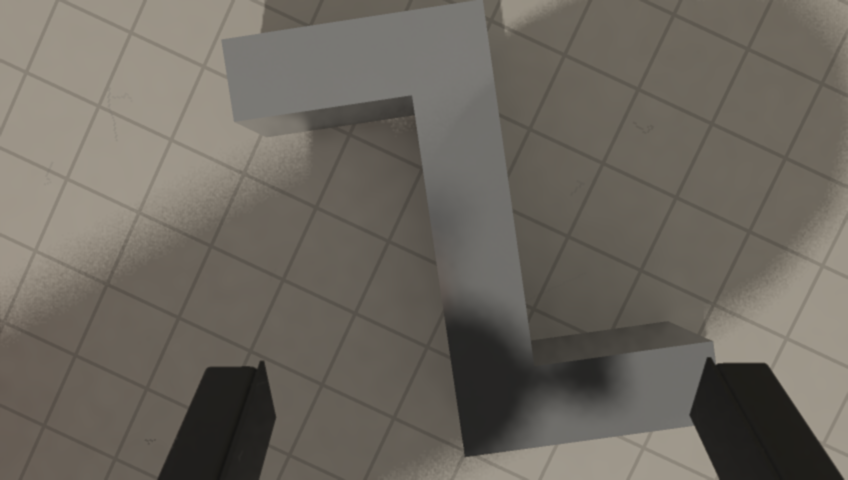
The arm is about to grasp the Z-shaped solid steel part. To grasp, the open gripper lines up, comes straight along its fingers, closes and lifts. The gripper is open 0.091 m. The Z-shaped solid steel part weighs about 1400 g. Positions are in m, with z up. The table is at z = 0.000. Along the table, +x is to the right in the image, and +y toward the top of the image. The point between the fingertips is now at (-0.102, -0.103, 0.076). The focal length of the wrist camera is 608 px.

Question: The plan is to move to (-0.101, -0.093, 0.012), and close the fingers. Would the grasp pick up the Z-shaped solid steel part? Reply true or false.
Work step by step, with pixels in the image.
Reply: Open fingertips: (327, 300) and (613, 298)
Their height above the table: 0.012 m
Way in: a finger hits the Z-shaped solid steel part at (638, 386).
Answer: false
